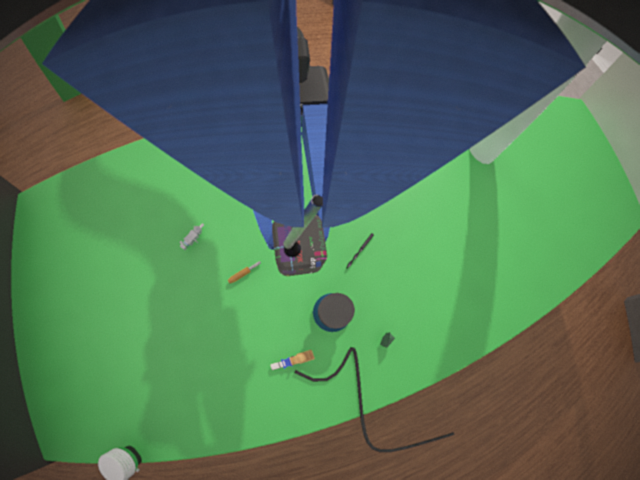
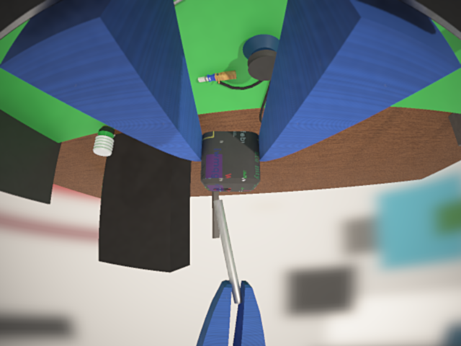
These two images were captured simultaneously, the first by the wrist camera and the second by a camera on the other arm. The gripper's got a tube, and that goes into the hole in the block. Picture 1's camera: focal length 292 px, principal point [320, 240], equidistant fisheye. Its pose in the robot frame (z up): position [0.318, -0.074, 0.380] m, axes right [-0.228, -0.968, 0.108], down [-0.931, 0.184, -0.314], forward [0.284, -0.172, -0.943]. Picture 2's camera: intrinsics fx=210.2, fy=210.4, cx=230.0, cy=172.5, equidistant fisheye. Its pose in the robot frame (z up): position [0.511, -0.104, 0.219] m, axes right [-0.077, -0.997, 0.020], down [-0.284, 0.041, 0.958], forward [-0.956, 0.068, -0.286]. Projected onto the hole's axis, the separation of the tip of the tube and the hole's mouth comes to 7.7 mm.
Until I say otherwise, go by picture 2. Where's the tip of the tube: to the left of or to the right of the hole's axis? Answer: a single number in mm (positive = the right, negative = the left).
-2.8
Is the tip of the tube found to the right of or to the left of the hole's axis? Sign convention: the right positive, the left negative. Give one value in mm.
-2.8
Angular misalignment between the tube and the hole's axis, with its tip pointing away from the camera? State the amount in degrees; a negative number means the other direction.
0.7
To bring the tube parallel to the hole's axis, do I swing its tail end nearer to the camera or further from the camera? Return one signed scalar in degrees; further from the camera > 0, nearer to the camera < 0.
0.7
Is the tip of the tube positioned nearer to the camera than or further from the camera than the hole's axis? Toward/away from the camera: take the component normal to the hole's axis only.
nearer
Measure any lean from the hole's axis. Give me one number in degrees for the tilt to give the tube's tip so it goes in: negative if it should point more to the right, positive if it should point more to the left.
-11.1°
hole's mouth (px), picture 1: [292, 249]
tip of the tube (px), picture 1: [287, 243]
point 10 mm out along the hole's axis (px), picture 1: [292, 245]
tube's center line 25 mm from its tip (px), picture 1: [295, 232]
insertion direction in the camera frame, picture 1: [-0.10, 0.26, 0.96]
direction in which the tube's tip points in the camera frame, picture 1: [-0.28, 0.28, 0.92]
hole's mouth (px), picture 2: [222, 189]
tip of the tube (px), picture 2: [217, 200]
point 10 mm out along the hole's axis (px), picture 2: [222, 204]
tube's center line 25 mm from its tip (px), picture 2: [225, 237]
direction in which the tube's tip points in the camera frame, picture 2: [-0.19, -0.95, 0.23]
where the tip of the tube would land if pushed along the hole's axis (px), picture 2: [218, 188]
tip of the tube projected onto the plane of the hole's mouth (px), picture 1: [288, 246]
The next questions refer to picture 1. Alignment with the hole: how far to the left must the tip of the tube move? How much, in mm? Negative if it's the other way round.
-2.9
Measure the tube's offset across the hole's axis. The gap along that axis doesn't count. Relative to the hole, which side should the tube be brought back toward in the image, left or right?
Right
